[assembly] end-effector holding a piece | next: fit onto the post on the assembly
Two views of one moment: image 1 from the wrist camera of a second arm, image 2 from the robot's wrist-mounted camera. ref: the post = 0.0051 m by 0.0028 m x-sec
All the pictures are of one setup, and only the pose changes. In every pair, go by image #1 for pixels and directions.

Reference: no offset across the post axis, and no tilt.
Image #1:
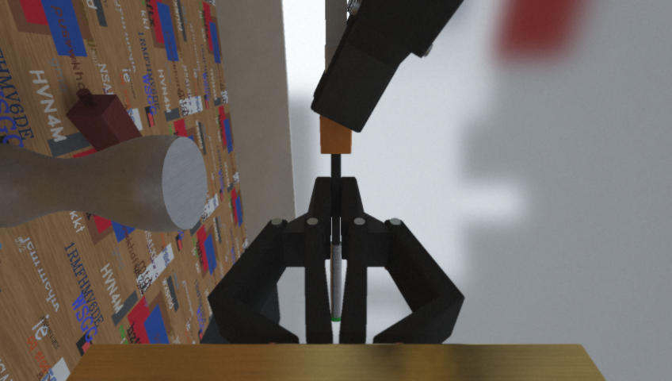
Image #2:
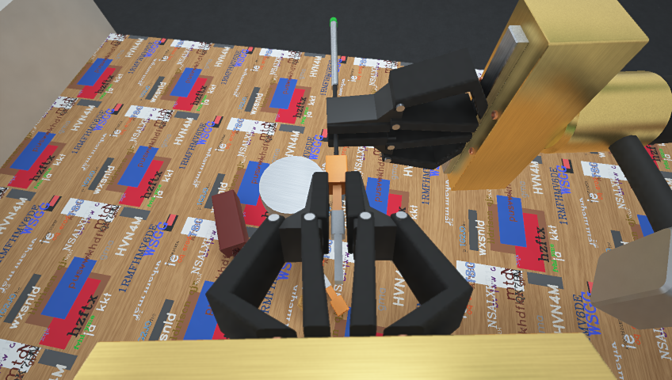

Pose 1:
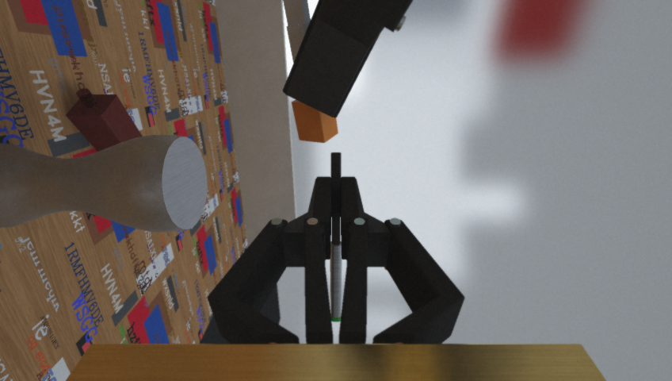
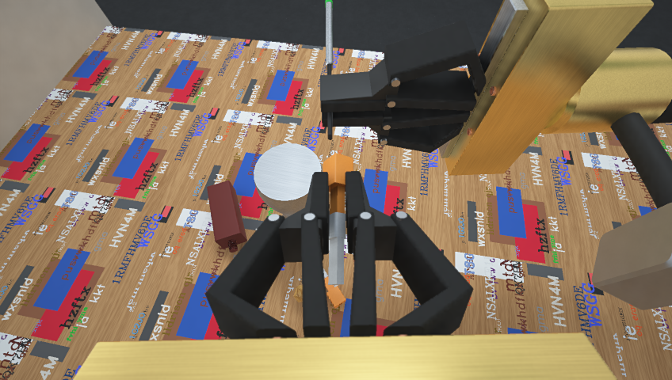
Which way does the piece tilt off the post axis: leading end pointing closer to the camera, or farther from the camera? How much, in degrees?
Closer, 2°
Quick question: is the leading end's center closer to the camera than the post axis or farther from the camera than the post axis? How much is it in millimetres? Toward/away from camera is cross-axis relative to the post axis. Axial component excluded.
Closer, 4.0 mm
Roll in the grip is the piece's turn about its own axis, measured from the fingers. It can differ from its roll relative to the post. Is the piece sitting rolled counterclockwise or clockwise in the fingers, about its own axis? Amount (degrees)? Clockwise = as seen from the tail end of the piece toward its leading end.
Clockwise, 31°
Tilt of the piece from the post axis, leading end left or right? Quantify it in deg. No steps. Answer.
Right, 8°
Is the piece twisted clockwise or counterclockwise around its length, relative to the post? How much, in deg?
Clockwise, 32°
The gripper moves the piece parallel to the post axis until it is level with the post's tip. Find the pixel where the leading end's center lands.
[319, 157]
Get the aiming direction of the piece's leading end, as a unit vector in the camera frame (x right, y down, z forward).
[0.13, 0.85, 0.50]

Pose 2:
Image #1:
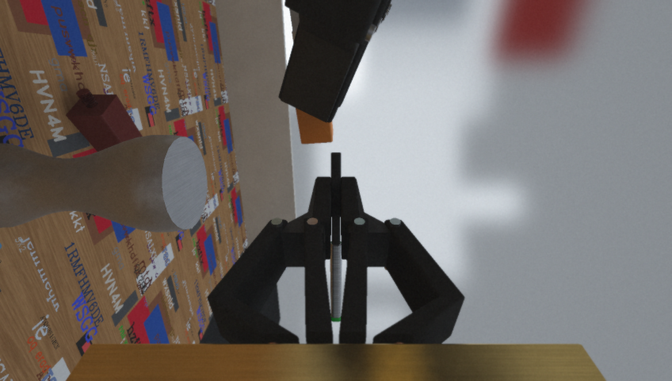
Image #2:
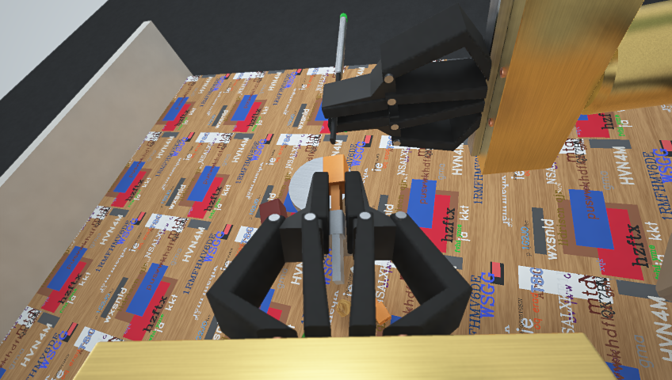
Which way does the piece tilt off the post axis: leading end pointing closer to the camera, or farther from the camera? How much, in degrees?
Farther, 3°
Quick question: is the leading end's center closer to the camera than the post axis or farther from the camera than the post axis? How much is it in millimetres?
Closer, 0.2 mm
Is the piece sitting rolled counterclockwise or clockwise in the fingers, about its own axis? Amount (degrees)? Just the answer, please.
Counterclockwise, 12°
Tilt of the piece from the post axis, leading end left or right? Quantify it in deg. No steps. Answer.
Right, 5°
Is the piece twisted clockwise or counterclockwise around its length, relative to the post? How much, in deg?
Clockwise, 1°
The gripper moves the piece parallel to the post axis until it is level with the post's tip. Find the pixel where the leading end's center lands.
[318, 153]
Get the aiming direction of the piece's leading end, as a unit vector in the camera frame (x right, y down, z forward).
[0.08, 0.80, 0.59]

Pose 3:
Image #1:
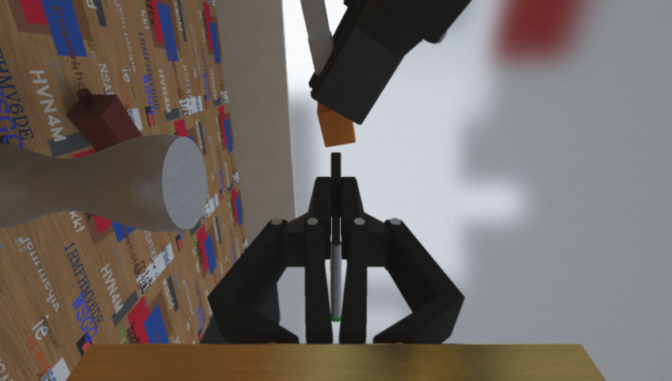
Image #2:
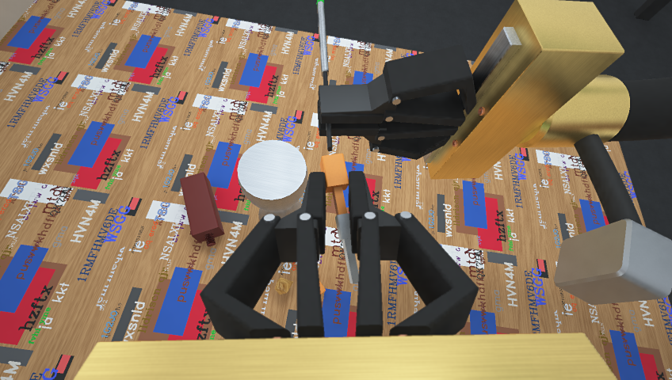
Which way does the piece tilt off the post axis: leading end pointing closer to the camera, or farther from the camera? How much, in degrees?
Farther, 8°
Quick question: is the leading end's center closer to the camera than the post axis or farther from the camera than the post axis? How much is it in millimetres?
Farther, 0.1 mm
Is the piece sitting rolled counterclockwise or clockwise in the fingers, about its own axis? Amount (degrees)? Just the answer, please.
Clockwise, 8°
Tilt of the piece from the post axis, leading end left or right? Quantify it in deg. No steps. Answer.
Right, 10°
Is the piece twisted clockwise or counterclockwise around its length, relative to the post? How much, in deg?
0°
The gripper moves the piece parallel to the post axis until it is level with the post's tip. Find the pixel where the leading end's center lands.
[340, 153]
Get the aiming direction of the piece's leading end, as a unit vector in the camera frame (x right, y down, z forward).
[0.18, 0.74, 0.65]
